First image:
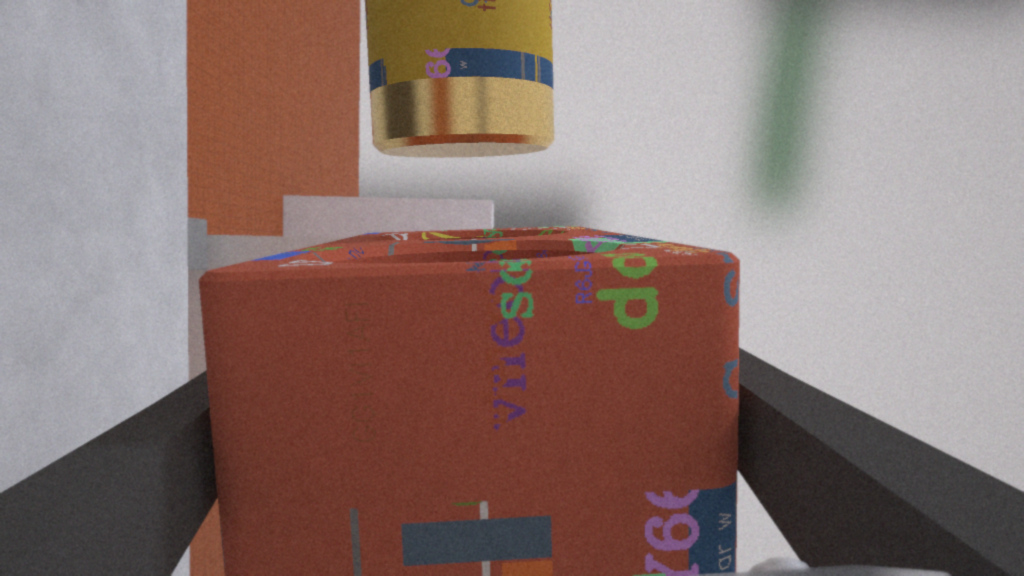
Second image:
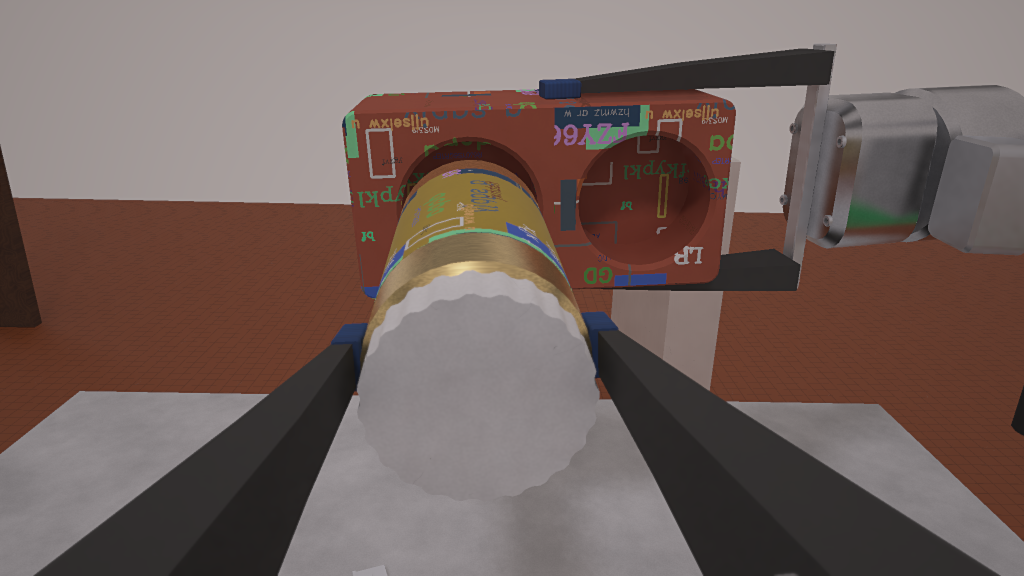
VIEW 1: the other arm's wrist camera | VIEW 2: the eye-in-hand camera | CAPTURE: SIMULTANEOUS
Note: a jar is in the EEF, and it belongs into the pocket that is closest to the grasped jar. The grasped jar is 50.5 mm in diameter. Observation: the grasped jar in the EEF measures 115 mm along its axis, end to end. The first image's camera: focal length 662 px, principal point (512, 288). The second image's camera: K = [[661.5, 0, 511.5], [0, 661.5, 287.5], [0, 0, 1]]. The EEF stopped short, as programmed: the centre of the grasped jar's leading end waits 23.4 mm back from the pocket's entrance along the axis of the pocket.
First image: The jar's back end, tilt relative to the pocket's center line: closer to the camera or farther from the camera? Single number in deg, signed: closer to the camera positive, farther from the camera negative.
0.0
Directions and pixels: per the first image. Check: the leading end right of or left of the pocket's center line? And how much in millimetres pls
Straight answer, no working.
0.0 mm
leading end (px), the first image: (464, 151)
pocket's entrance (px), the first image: (468, 234)
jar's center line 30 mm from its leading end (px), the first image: (460, 40)
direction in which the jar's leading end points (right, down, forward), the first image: [0.03, 0.99, 0.12]
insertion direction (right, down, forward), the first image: [0.03, 0.99, 0.12]
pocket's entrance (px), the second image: (470, 210)
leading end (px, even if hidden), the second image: (471, 229)
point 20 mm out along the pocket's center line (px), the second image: (471, 226)
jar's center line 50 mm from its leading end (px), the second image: (473, 281)
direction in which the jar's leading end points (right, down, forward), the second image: [-0.07, -0.39, 0.92]
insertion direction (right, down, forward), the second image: [-0.07, -0.39, 0.92]
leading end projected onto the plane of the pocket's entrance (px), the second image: (470, 210)
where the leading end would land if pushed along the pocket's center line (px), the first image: (468, 234)
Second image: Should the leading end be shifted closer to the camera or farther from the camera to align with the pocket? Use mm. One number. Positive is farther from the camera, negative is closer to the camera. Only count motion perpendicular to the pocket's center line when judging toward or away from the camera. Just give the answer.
0.0
